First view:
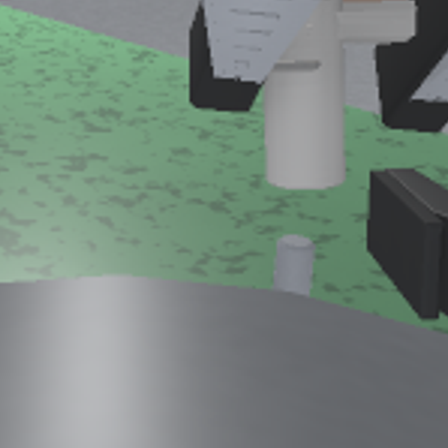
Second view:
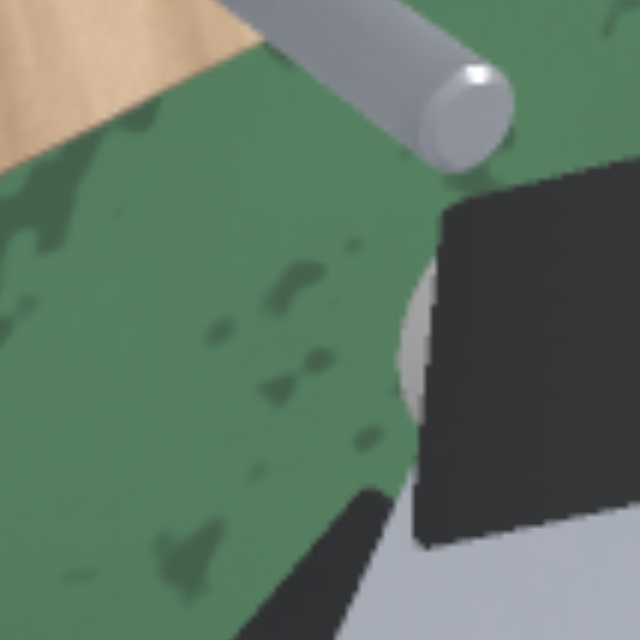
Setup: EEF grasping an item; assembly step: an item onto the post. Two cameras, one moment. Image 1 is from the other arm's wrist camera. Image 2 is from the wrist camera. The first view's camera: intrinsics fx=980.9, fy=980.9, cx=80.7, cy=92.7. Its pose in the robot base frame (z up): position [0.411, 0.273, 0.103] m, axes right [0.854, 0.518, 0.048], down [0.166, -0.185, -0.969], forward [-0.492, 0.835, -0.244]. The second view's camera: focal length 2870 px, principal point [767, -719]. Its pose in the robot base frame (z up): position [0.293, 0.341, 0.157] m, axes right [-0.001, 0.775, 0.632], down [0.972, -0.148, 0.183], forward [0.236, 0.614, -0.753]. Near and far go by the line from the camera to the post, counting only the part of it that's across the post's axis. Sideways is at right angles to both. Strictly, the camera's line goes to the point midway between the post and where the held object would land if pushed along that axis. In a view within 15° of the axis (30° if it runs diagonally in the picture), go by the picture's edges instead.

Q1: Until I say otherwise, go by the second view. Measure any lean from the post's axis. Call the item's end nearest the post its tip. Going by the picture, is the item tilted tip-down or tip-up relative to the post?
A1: tip-down
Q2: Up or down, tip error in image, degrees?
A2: Down 7°
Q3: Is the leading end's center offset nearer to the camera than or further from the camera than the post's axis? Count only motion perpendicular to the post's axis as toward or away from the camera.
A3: nearer
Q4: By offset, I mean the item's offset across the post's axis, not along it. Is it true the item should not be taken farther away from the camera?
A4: No
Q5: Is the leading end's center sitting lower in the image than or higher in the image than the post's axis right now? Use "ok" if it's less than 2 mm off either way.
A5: lower
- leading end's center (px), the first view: [305, 181]
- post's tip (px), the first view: [296, 240]
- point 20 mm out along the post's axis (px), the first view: [310, 115]
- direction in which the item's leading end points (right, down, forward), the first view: [0.06, 0.99, 0.14]
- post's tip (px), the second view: [473, 124]
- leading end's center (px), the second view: [496, 326]
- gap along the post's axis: 12.1 mm
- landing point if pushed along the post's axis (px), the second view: [359, 214]
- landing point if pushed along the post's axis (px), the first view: [297, 258]
